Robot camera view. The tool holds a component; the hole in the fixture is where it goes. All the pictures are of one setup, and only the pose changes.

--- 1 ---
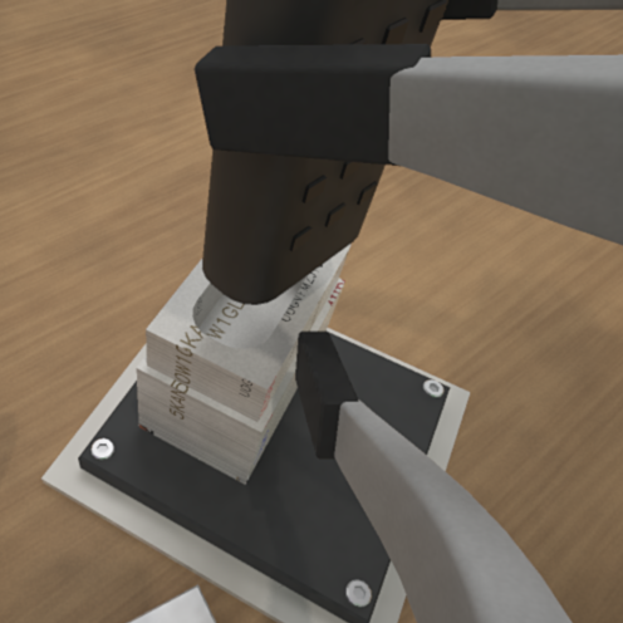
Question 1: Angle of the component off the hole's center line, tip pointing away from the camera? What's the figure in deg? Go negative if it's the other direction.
0
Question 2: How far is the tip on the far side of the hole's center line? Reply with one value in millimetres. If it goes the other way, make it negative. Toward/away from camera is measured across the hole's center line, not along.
-5.2
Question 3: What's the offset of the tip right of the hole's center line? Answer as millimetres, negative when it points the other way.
4.6
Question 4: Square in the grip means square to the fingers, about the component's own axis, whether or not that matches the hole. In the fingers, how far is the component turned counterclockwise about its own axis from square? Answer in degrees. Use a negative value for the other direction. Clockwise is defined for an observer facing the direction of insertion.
-18
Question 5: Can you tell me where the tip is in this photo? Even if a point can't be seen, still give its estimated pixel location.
(283, 247)
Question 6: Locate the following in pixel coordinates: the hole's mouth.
(256, 284)
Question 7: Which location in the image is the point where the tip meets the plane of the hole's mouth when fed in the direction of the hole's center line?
(269, 302)
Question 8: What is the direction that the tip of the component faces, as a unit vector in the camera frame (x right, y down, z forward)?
[-0.07, 0.59, 0.80]

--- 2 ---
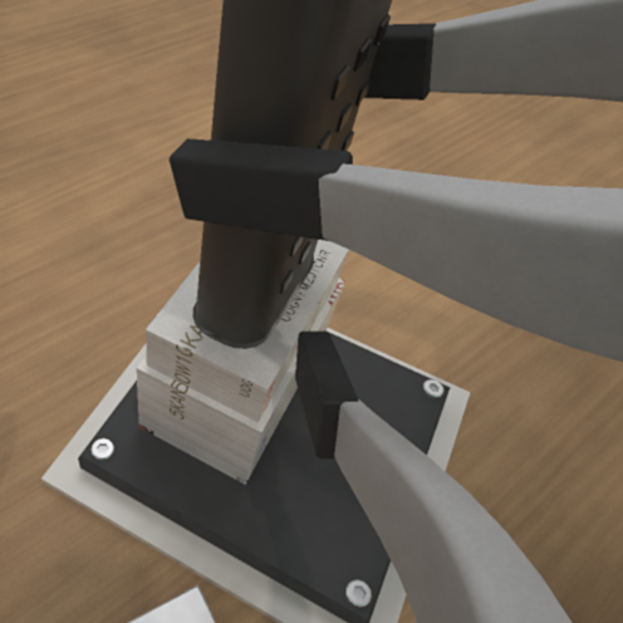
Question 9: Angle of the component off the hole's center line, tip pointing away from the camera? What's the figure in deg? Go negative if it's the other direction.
0
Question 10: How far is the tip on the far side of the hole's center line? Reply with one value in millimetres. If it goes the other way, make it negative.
0.0
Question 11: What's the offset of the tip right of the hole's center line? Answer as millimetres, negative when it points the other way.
0.0
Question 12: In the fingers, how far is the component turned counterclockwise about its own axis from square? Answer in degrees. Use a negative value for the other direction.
0
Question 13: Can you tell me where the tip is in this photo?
(256, 283)
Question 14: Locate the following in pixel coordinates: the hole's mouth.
(256, 284)
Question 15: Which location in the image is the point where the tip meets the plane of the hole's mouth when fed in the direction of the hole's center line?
(256, 284)
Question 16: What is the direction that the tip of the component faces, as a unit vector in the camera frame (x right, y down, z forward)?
[-0.07, 0.59, 0.80]

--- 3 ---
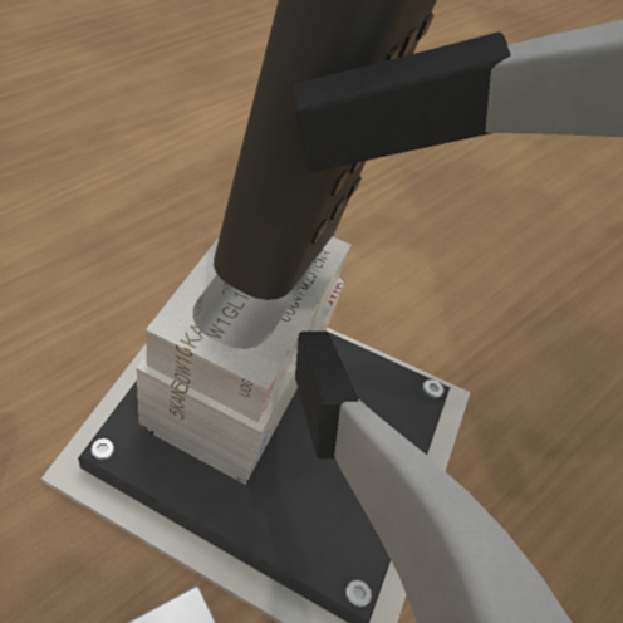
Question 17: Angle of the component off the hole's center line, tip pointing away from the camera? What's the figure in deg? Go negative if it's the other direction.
-5
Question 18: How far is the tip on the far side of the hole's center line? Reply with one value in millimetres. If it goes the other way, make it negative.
1.4
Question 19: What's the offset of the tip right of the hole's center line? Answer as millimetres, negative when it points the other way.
3.2
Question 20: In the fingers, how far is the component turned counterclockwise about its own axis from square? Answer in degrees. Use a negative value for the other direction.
-30
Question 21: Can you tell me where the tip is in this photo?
(277, 245)
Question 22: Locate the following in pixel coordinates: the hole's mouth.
(256, 284)
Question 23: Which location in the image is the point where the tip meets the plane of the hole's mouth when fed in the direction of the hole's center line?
(268, 282)
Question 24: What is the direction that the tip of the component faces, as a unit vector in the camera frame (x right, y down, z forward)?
[-0.18, 0.64, 0.75]

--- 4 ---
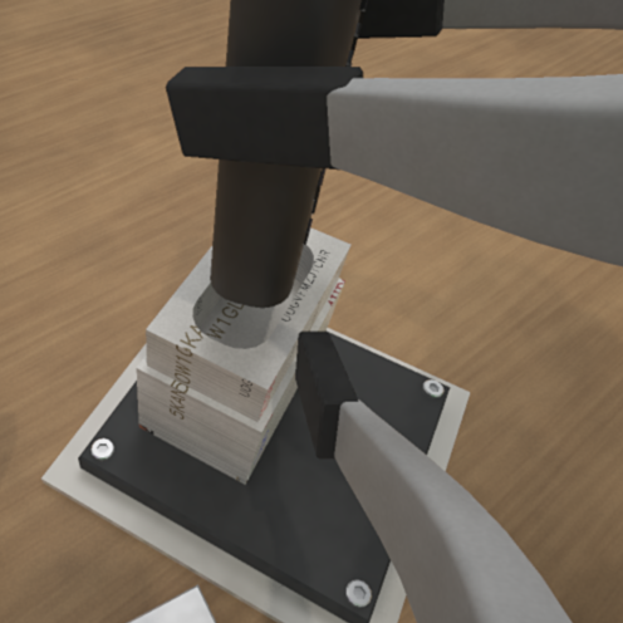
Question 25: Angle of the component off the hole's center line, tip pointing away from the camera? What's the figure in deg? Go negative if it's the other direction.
-1
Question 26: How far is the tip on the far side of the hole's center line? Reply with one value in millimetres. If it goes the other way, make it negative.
2.4
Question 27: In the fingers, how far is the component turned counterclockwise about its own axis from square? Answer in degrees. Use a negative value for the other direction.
13
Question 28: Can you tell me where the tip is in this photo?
(262, 246)
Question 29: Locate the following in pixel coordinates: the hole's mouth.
(256, 284)
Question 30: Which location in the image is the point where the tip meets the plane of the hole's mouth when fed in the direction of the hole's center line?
(256, 277)
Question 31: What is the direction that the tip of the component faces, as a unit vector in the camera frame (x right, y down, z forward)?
[-0.05, 0.61, 0.79]

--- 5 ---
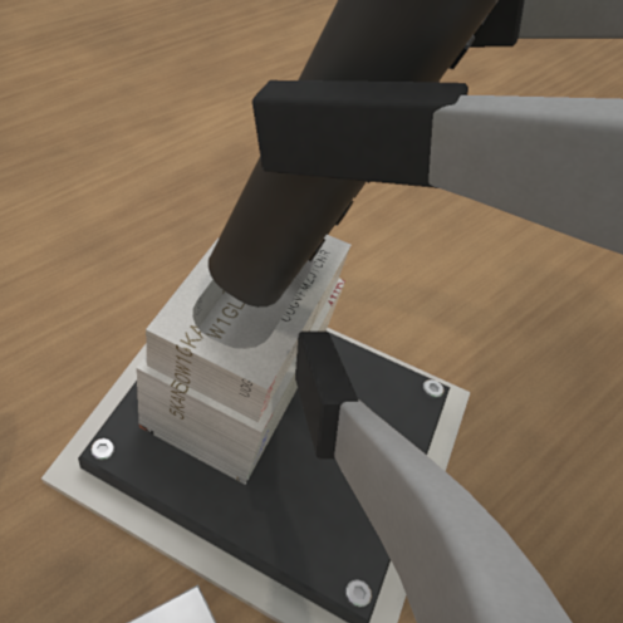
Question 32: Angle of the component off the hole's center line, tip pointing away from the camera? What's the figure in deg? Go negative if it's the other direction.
2
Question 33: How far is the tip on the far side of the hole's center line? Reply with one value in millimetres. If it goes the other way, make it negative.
3.3
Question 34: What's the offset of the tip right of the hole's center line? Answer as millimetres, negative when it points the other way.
0.8
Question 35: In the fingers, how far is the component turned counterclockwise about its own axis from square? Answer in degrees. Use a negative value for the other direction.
0
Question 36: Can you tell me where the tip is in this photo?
(267, 245)
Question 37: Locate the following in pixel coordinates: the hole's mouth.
(256, 284)
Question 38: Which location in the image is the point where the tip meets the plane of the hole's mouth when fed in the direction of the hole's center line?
(261, 275)
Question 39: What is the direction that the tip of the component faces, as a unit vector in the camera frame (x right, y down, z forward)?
[-0.30, 0.50, 0.81]

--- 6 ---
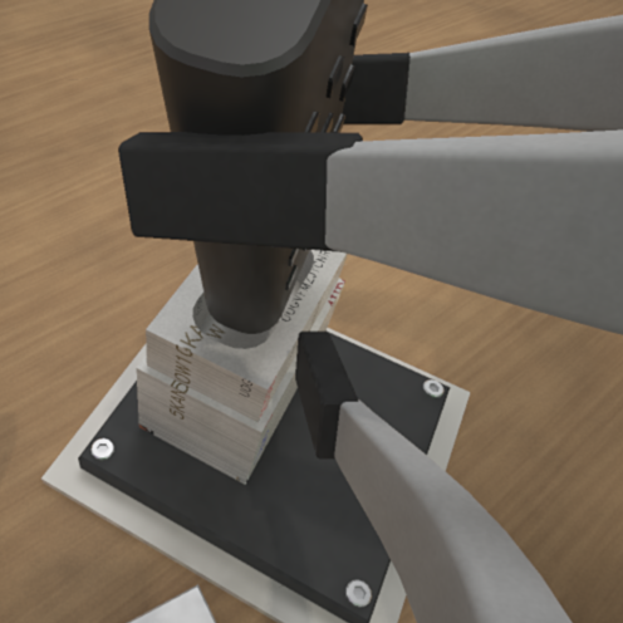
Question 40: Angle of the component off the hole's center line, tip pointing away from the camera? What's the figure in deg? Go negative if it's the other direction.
18
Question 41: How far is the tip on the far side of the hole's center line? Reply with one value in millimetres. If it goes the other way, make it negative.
2.1
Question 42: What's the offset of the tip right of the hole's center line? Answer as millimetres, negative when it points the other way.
0.8
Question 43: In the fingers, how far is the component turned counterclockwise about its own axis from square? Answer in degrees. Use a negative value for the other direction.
-1
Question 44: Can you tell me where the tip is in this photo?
(264, 258)
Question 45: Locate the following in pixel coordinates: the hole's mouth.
(256, 284)
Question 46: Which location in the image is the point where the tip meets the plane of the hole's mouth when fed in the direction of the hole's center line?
(260, 278)
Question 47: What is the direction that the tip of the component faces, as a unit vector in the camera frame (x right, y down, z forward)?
[0.08, 0.33, 0.94]

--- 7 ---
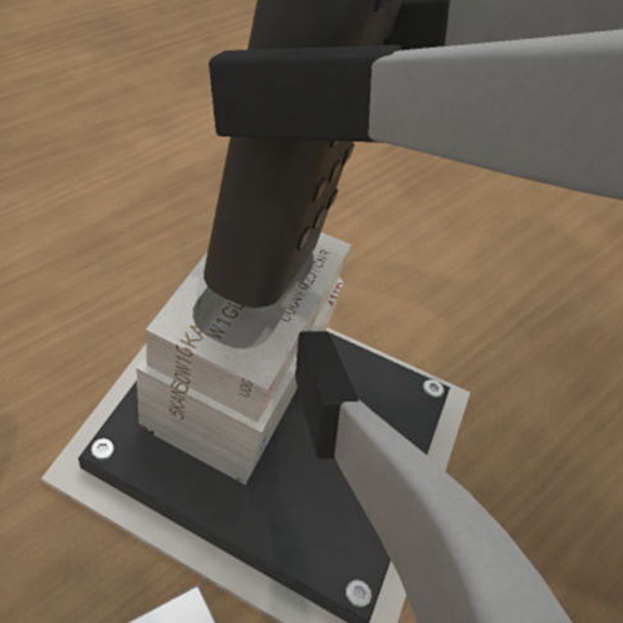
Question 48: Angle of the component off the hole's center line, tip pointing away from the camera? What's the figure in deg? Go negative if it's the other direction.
-11
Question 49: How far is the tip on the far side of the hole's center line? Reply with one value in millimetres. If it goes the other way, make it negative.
2.3
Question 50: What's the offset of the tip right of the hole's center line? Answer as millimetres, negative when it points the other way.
0.4
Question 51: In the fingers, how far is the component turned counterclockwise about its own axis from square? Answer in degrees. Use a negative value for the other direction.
0
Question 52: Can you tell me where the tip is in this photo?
(262, 259)
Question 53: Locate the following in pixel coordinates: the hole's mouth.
(256, 284)
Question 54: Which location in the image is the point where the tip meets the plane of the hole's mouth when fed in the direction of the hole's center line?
(258, 278)
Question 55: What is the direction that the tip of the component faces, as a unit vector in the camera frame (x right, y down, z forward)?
[-0.16, 0.71, 0.68]

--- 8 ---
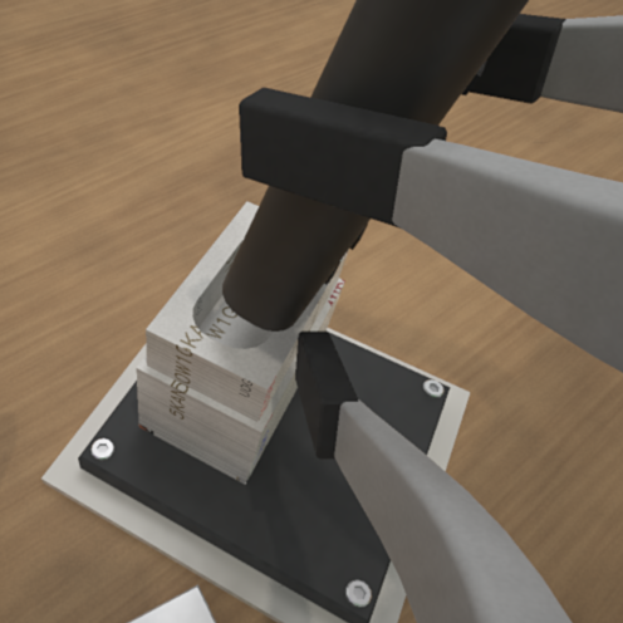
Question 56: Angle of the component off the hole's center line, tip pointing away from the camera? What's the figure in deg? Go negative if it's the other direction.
3
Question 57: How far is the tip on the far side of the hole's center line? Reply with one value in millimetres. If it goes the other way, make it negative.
-1.4
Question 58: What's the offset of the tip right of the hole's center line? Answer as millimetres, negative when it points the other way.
5.3
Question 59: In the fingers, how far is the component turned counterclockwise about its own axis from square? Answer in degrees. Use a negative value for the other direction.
13
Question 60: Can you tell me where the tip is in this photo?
(281, 264)
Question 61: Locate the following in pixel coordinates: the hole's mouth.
(256, 284)
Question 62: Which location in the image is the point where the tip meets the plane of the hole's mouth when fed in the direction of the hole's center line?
(274, 292)
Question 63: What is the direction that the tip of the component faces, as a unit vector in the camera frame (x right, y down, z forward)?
[-0.25, 0.50, 0.83]
